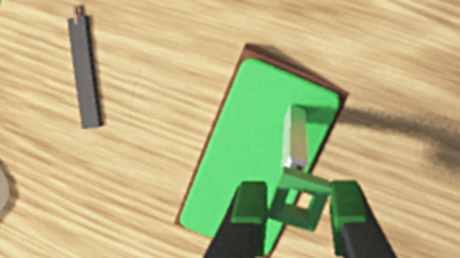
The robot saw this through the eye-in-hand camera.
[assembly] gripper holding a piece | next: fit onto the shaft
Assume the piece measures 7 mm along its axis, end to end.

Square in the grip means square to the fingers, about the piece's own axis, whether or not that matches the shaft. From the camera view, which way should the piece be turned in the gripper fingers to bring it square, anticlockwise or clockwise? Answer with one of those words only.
anticlockwise

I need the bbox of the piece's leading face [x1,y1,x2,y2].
[267, 164, 331, 223]

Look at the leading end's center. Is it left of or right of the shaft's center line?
right

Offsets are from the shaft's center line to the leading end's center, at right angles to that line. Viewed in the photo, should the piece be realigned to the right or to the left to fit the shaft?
Left

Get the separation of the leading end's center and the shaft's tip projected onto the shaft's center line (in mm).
4 mm

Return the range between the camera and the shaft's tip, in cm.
17.7 cm

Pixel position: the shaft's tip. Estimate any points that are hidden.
(294, 169)

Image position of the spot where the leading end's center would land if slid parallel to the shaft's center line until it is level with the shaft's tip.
(299, 189)

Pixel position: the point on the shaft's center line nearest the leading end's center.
(294, 174)

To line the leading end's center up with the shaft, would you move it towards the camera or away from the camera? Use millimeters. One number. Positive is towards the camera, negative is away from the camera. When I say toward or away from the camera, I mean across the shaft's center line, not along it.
6

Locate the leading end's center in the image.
(299, 194)

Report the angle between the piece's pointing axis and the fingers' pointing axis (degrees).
1.5°

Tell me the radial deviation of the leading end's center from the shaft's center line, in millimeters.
7 mm
